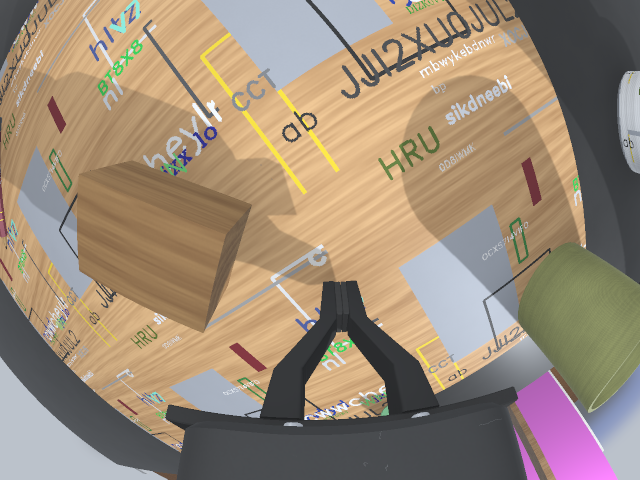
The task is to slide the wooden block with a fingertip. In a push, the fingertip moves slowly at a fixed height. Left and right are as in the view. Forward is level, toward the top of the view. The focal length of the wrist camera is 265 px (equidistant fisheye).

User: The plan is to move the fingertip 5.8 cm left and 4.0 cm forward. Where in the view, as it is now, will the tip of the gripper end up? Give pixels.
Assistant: [206, 210]

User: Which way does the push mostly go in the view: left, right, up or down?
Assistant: left

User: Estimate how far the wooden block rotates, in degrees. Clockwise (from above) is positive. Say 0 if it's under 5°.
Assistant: -14

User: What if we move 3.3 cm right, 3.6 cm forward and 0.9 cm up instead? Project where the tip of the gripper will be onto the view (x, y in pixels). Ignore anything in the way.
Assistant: [424, 226]

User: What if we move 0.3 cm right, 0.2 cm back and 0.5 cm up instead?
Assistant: [346, 301]
